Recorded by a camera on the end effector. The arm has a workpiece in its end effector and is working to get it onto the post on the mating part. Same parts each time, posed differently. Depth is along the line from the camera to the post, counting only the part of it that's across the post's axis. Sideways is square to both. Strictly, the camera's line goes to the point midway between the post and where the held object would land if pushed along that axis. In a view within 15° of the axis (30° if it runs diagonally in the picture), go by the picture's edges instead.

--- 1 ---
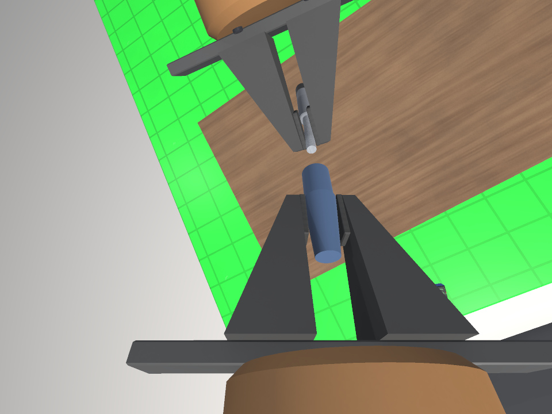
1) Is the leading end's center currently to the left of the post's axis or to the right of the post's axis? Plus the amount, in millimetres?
0.0 mm
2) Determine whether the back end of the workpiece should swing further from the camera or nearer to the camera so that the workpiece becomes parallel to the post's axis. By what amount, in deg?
0 degrees
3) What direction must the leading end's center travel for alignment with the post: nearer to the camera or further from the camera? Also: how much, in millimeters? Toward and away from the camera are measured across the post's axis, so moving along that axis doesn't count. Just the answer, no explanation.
0.0 mm
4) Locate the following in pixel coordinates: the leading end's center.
(315, 173)

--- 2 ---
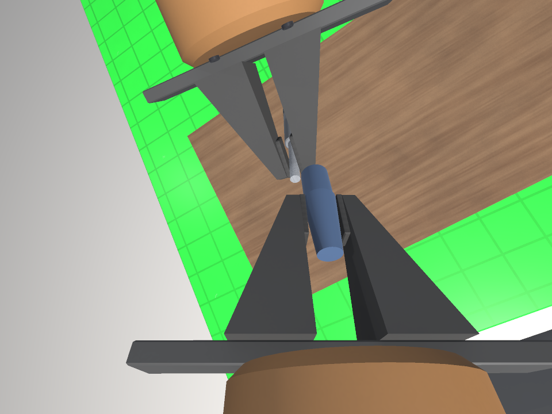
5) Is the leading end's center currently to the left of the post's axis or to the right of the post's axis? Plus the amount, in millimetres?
Right, 9.8 mm
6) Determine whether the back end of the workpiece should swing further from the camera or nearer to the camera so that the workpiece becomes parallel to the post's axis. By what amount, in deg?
Further, 3 degrees
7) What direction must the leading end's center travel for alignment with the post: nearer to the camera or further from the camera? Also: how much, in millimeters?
Further, 3.8 mm
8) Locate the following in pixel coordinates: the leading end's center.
(314, 174)

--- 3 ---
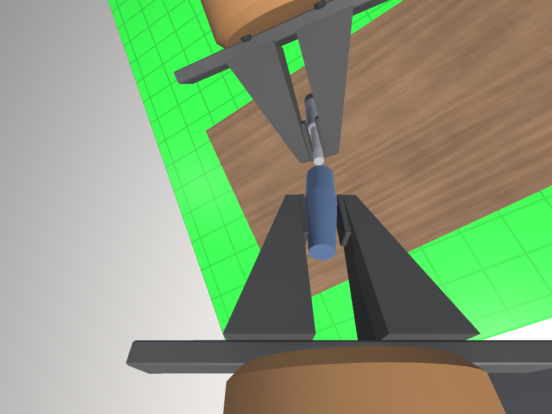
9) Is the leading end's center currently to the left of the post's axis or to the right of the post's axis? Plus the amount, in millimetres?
Left, 0.5 mm
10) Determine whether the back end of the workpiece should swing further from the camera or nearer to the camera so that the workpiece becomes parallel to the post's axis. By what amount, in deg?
Further, 4 degrees
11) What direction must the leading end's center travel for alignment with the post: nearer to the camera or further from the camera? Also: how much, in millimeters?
Nearer, 1.2 mm
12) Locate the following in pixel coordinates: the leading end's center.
(319, 175)

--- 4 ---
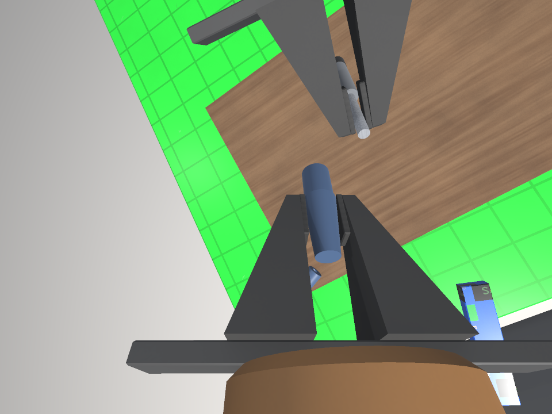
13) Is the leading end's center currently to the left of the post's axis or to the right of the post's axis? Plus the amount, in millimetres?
Left, 26.2 mm
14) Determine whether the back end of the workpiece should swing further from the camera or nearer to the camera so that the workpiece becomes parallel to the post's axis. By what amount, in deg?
Further, 3 degrees
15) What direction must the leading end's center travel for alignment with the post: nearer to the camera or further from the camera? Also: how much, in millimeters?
Nearer, 9.6 mm
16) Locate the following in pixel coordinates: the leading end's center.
(315, 173)

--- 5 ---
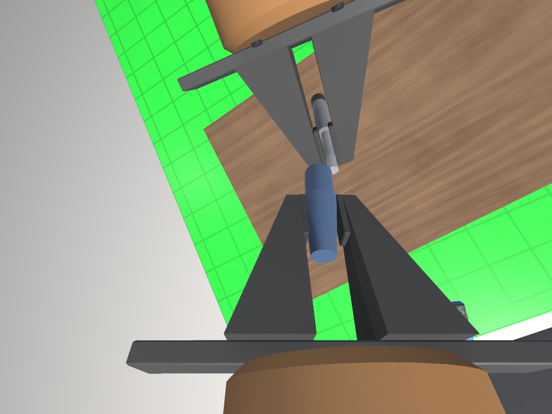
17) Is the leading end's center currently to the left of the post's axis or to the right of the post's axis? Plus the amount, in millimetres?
Left, 7.6 mm
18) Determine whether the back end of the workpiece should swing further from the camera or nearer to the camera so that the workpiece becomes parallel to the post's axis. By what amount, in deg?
Further, 2 degrees
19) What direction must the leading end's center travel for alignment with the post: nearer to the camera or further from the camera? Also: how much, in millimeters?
Further, 2.9 mm
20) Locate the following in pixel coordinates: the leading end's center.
(318, 173)

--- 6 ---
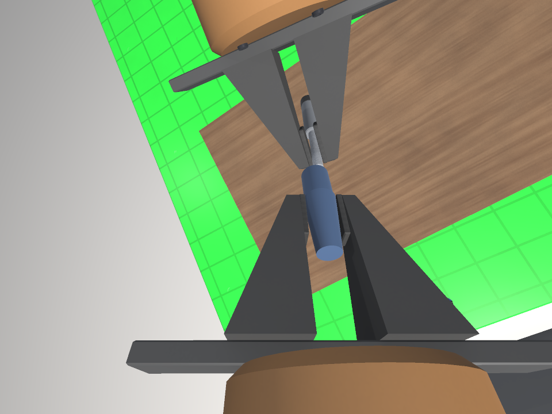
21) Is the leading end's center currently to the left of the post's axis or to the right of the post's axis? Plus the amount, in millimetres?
Left, 2.6 mm
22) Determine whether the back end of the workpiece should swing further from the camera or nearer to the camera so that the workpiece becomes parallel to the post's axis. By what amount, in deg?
Further, 4 degrees
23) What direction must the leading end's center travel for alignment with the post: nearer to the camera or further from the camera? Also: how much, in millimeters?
Further, 2.6 mm
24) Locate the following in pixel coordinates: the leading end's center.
(314, 175)

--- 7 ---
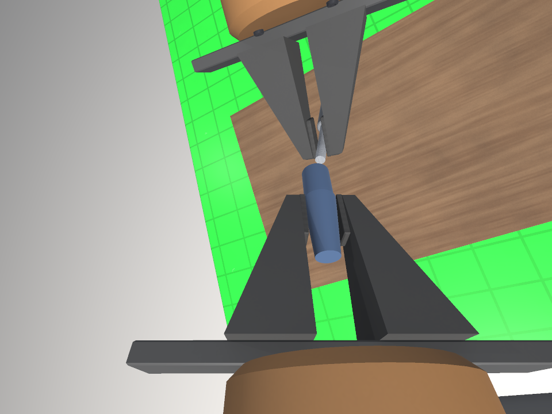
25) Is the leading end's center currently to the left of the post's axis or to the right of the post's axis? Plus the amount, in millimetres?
Left, 1.5 mm
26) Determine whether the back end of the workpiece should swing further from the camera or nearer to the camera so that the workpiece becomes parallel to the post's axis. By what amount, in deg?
Further, 1 degree
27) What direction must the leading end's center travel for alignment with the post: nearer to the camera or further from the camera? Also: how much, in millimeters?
Further, 1.3 mm
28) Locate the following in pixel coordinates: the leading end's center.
(315, 173)
